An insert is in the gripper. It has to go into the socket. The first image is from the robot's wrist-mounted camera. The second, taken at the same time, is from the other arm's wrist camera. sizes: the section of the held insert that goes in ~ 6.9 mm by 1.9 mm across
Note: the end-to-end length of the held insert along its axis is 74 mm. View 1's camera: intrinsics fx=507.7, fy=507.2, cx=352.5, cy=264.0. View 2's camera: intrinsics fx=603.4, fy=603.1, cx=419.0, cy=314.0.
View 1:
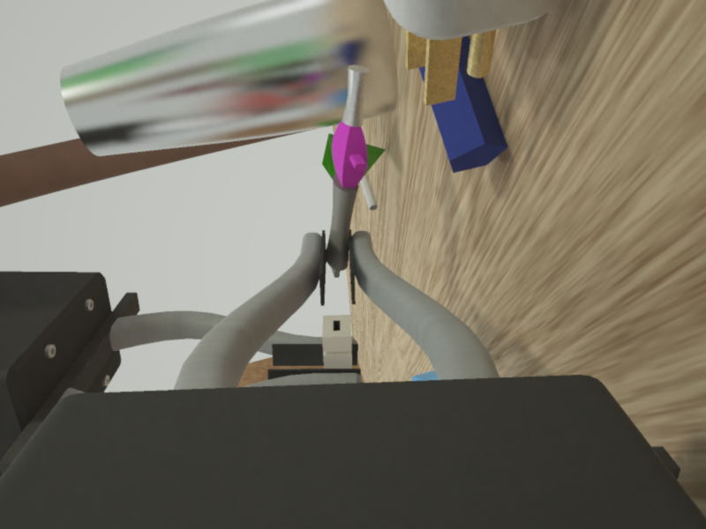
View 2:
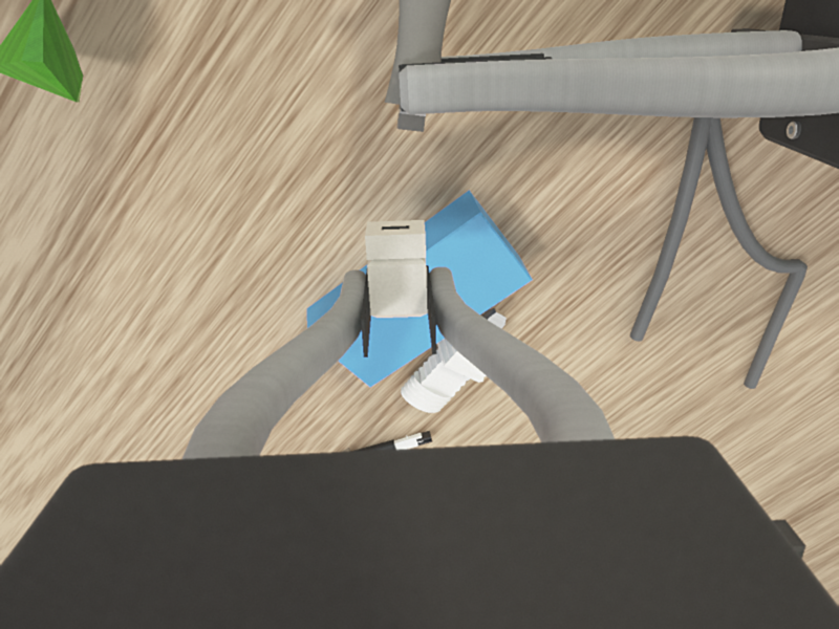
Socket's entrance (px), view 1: [336, 325]
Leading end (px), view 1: [335, 272]
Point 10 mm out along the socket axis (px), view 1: [335, 304]
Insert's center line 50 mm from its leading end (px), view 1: [349, 146]
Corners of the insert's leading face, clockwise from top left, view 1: [330, 267], [335, 267], [339, 277], [334, 278]
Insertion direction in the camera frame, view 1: [0.02, 0.90, 0.43]
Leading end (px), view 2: [410, 130]
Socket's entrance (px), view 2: [395, 227]
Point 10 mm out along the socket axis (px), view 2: [393, 193]
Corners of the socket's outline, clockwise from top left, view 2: [381, 226], [409, 225], [409, 228], [381, 229]
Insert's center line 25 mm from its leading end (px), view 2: [421, 26]
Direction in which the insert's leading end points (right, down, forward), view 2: [-0.12, 0.93, 0.34]
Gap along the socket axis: 26.7 mm
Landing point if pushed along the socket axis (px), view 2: [413, 226]
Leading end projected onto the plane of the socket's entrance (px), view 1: [337, 332]
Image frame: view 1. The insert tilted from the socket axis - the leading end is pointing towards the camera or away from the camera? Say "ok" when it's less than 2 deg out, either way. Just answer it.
Away
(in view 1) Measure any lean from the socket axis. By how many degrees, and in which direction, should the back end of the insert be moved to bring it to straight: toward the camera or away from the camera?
9°, away from the camera
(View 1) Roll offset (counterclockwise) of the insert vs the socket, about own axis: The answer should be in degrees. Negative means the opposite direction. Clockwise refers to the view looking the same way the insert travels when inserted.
+12
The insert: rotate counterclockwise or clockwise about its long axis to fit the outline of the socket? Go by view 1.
Clockwise
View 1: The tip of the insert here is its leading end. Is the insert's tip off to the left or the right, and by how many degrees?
The left, 7°
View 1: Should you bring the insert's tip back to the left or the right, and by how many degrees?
The right, 7°
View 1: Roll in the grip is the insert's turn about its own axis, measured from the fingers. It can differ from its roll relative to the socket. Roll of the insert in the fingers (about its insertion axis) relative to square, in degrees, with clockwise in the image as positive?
-11°
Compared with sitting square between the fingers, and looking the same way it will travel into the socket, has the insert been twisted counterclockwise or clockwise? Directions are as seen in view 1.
counterclockwise
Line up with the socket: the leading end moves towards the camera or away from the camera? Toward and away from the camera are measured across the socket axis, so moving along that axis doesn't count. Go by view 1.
Away
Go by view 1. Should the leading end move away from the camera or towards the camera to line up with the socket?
Away
